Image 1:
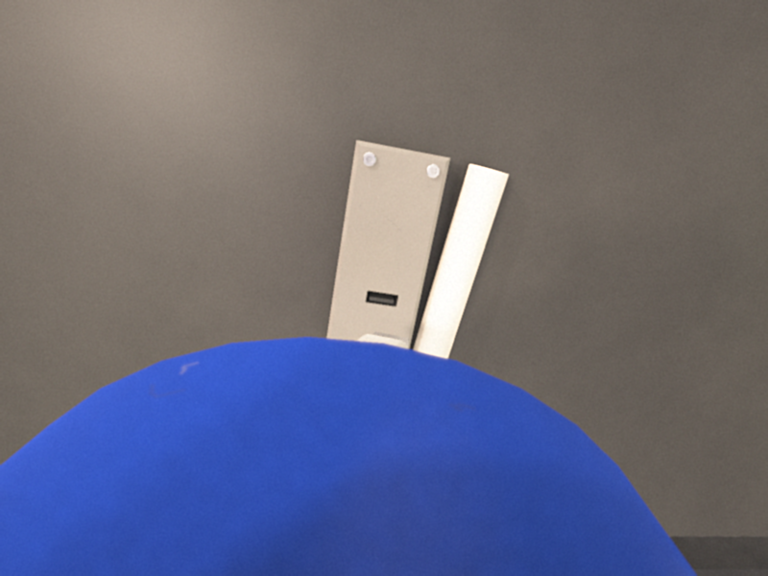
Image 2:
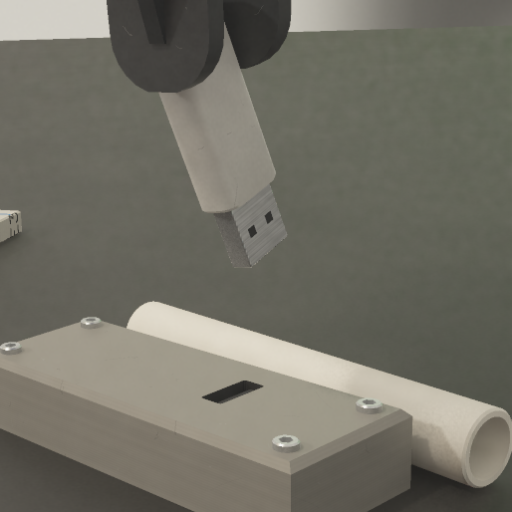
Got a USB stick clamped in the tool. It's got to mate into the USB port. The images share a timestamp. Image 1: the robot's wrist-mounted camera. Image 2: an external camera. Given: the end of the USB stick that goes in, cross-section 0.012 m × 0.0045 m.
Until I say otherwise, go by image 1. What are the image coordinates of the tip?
(391, 340)

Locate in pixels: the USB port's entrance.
(382, 298)

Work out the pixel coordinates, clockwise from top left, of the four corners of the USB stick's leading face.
(374, 331), (409, 337), (407, 350), (373, 343)

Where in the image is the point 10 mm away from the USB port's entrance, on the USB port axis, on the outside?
(383, 307)

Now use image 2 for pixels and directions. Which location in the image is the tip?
(260, 251)

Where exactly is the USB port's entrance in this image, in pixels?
(232, 391)

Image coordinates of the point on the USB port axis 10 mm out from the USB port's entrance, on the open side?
(232, 342)

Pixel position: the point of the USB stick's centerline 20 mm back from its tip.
(225, 153)

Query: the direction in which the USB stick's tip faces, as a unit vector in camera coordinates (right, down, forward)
[0.37, 0.86, 0.35]

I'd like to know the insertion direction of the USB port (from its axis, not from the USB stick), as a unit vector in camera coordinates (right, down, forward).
[0.06, 0.96, 0.29]

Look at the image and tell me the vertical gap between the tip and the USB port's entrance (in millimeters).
28.0

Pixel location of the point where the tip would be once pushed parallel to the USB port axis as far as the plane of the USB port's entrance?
(261, 394)

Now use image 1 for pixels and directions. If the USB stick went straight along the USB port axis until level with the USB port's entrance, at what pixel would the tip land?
(386, 310)

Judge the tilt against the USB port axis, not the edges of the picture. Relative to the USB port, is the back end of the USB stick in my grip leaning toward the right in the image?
No

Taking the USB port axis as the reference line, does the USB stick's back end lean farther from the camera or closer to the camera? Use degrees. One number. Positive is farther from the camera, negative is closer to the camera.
-13

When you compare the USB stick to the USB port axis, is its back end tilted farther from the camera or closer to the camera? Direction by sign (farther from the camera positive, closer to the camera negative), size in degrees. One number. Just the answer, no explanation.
-13

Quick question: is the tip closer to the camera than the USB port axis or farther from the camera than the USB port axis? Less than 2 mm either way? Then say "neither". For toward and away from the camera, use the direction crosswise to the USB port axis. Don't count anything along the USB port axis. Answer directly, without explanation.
farther

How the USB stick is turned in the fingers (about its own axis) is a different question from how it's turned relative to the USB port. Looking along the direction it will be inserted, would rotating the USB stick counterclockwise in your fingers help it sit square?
Yes

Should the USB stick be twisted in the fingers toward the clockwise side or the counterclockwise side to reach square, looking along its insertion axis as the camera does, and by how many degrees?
the counterclockwise side, 8 degrees

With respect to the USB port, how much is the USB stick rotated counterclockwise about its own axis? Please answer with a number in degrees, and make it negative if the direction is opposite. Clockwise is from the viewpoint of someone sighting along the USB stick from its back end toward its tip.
3
